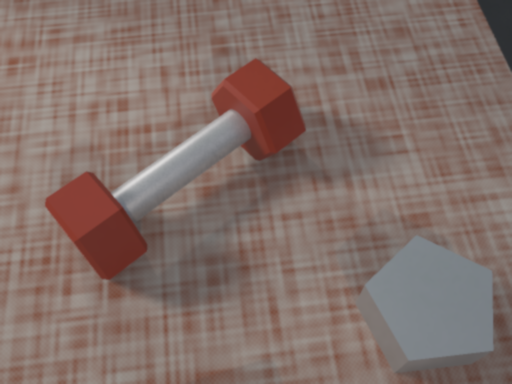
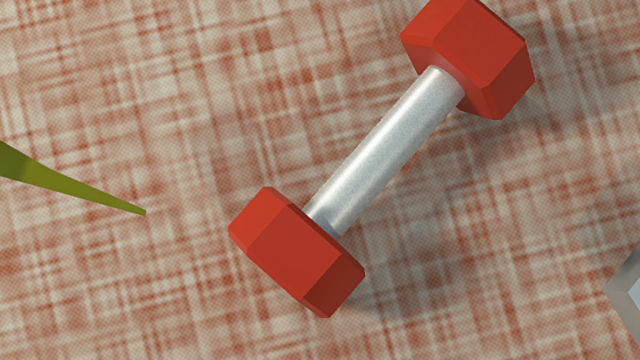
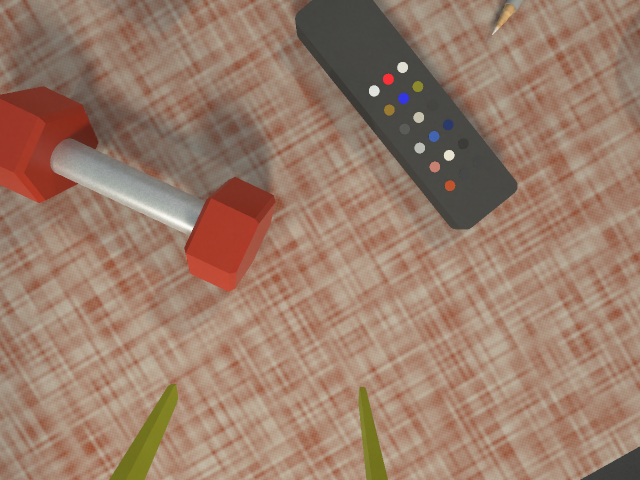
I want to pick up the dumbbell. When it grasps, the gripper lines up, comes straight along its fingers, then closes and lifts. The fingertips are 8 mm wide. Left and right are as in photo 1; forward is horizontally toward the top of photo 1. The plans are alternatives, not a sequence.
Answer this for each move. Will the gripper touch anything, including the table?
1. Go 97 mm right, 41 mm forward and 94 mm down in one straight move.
Yes
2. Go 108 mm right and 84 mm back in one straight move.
No
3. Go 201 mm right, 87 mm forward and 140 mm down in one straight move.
Yes
